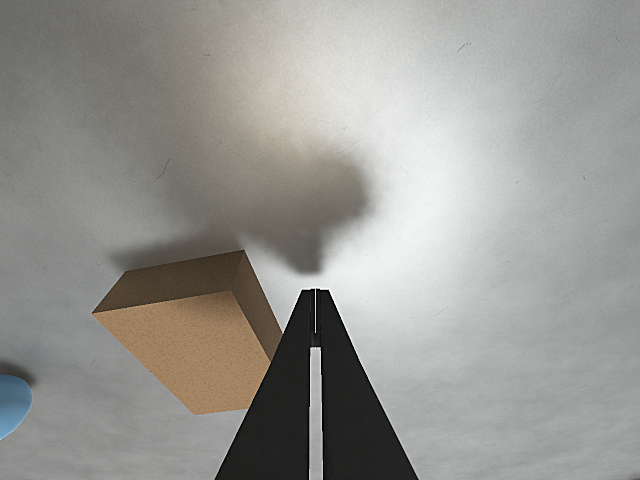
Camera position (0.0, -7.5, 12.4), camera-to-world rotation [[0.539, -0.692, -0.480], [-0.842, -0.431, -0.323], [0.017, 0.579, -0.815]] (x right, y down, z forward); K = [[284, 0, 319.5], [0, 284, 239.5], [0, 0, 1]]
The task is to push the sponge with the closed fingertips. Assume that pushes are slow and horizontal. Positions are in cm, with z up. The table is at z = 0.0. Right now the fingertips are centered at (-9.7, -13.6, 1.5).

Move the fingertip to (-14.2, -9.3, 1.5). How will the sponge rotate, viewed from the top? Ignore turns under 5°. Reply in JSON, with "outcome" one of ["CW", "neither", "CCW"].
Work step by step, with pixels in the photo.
The push goes from (315, 295) to (210, 314).
In the photo, it goes mostly left.
The center of mass is at (216, 342).
The push's line passes above the center of mass.
Pushing left, above the center of mass, turns it counterclockwise.
Answer: {"outcome": "CCW"}

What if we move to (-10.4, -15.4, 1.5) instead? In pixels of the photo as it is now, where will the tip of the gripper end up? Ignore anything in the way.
(335, 313)

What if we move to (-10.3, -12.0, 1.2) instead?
(285, 287)

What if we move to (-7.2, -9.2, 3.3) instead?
(254, 251)

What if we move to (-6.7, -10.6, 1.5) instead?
(294, 232)
